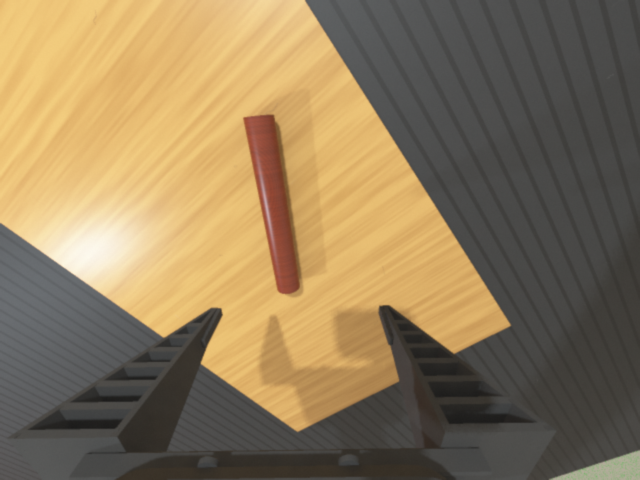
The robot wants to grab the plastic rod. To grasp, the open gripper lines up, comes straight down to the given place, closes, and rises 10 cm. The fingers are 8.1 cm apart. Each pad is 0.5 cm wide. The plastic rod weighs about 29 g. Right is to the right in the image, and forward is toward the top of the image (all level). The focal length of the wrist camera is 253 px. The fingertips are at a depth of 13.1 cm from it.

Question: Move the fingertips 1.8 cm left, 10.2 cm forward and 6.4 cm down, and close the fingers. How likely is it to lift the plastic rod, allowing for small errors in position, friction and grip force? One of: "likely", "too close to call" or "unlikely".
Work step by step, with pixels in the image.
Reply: Open fingertips: [200, 99] and [339, 96]
Their height above the table: 0.7 cm
Way in: clear.
Between the pads: nothing. They close 0.6 cm to the side of it.
Answer: unlikely

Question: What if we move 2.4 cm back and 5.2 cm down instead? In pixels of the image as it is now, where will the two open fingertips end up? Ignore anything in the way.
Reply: [251, 290] and [360, 288]

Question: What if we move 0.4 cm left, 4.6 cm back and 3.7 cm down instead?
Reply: [244, 327] and [355, 325]

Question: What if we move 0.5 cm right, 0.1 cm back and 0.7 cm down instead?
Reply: [235, 305] and [384, 302]

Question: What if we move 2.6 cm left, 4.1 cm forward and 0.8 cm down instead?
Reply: [160, 232] and [329, 229]
